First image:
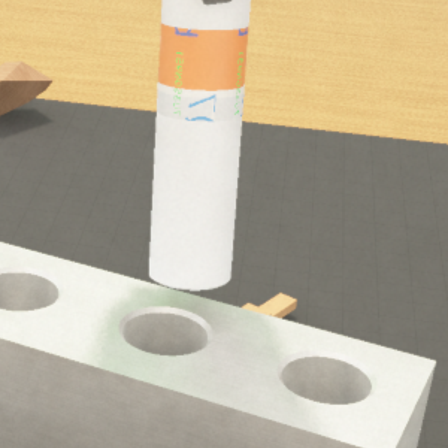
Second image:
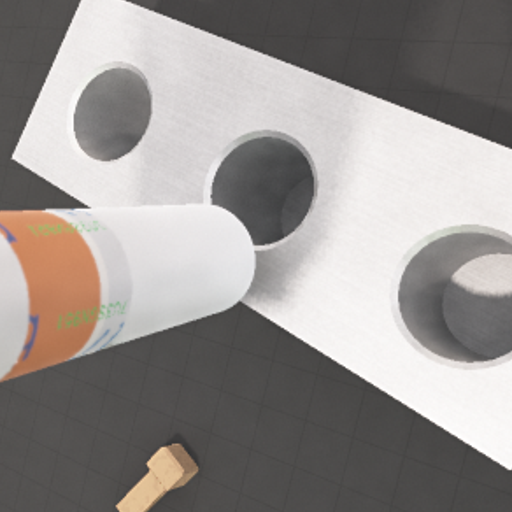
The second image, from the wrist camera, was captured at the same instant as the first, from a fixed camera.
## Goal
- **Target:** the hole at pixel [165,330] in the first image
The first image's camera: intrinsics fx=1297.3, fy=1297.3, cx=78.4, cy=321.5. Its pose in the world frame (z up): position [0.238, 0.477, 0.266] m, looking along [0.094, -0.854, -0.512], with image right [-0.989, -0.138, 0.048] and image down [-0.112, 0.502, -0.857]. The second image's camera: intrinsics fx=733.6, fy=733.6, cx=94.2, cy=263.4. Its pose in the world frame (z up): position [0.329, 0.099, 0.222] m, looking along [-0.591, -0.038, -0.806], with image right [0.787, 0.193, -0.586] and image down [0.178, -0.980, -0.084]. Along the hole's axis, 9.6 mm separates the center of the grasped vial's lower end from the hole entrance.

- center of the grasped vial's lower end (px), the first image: [189, 277]
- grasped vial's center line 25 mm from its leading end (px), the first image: [193, 204]
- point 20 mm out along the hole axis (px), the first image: [170, 276]
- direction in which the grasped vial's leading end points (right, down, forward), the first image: [-0.03, 0.93, 0.36]
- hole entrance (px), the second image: [257, 190]
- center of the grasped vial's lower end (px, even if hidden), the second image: [205, 258]
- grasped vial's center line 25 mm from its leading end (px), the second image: [153, 267]
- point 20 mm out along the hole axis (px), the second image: [222, 175]
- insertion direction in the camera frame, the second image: [0.59, 0.08, 0.81]
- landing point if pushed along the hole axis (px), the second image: [222, 262]
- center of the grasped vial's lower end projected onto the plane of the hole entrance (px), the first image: [186, 302]
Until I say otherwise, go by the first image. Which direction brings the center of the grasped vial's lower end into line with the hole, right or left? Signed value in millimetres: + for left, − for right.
6
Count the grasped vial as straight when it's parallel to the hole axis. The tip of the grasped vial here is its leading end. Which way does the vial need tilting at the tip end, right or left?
Left
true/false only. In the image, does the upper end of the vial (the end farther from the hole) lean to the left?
true
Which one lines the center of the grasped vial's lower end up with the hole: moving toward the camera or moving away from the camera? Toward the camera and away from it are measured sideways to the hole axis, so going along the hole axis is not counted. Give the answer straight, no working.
toward
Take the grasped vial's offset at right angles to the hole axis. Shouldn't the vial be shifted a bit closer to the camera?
Yes
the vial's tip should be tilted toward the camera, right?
no
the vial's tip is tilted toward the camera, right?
yes
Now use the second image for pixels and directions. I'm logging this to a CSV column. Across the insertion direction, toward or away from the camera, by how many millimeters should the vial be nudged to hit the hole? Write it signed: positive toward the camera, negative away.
3
